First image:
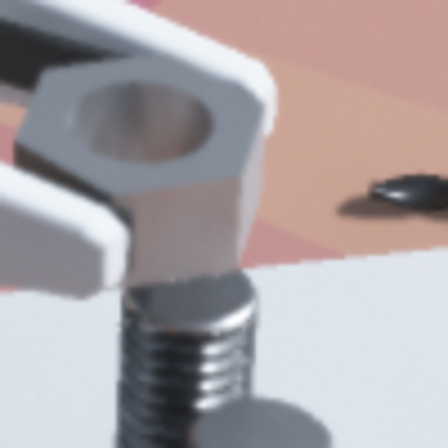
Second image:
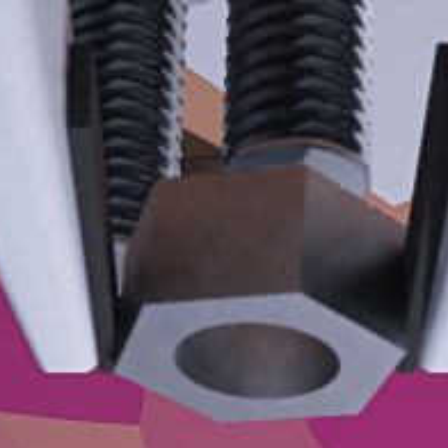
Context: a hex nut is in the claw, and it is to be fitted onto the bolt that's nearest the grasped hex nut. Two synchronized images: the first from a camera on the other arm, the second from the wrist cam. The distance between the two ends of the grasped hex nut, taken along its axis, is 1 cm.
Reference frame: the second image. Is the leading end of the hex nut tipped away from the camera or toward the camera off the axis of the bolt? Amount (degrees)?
toward, 1 degree
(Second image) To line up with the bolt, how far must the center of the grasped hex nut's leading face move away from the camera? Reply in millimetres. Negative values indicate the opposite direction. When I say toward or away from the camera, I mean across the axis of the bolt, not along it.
4.3
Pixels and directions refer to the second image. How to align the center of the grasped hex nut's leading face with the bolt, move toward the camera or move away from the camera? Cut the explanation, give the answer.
away
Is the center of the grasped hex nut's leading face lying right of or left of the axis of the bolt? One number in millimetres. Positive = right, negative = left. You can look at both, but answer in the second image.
-2.3
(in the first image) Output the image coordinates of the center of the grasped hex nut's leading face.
(136, 217)
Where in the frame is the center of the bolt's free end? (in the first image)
(190, 288)
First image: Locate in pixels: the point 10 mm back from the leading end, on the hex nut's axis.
(140, 123)
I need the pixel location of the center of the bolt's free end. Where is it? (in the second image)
(295, 187)
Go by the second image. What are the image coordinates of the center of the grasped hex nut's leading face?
(265, 239)
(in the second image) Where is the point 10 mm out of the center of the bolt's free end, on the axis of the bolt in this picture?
(293, 300)
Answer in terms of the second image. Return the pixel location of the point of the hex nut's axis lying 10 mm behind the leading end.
(257, 359)
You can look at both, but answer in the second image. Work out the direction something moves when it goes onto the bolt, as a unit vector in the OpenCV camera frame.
[0.03, -0.95, 0.32]
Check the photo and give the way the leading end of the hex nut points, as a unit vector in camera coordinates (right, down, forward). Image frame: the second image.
[0.06, -0.95, 0.30]
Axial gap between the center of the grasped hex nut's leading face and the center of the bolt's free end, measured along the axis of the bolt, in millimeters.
7.3 mm
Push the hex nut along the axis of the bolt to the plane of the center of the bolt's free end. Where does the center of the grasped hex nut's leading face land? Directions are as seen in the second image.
(267, 155)
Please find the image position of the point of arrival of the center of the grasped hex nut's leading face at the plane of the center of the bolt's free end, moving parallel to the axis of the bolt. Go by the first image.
(133, 285)
